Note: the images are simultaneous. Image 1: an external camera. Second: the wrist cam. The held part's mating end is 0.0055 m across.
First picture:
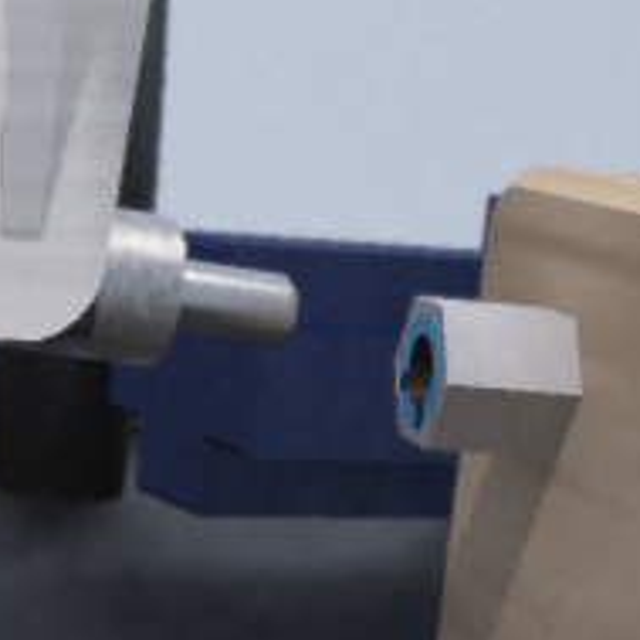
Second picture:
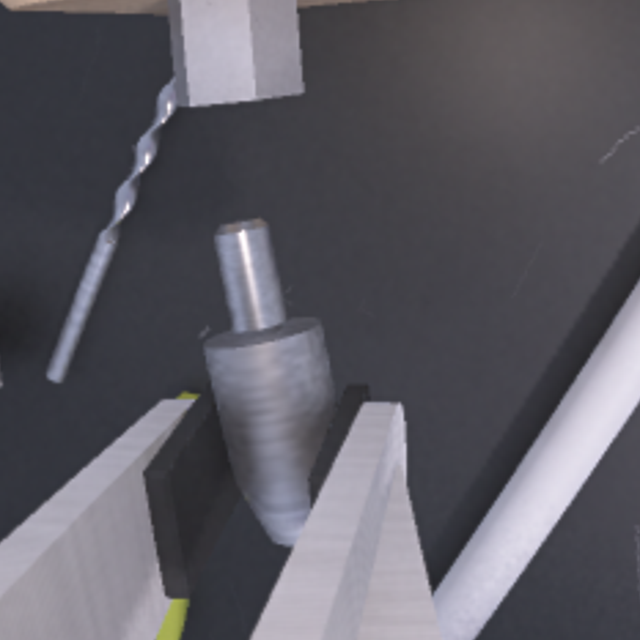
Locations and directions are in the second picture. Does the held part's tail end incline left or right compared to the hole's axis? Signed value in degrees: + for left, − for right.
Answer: -4
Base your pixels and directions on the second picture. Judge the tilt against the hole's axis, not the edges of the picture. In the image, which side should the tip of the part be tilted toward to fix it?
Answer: Right
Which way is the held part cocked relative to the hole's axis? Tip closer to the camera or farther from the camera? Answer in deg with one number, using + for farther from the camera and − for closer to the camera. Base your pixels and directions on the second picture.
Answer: 5
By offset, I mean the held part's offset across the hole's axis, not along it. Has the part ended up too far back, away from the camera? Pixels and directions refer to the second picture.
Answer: No
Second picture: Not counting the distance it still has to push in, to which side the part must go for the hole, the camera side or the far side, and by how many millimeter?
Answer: To the far side, 4 mm.
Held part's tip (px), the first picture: (287,311)
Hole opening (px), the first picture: (420,371)
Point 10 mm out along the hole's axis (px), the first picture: (300,360)
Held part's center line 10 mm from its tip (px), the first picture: (169,293)
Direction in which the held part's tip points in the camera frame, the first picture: [0.95, 0.15, 0.26]
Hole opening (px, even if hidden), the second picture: (239,99)
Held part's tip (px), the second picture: (239,221)
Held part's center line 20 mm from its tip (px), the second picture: (280,420)
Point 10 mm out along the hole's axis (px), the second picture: (249,199)
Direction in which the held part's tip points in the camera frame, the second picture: [-0.16, -0.97, -0.17]
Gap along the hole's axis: 11 mm
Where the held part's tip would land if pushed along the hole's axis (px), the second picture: (227,102)
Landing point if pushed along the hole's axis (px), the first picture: (425,323)
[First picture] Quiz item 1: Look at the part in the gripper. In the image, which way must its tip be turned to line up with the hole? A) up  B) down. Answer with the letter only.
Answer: A
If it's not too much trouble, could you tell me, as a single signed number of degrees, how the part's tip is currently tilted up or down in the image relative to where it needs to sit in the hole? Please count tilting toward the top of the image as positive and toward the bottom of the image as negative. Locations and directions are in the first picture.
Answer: -3°
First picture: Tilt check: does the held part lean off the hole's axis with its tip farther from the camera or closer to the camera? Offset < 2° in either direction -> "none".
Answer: Farther
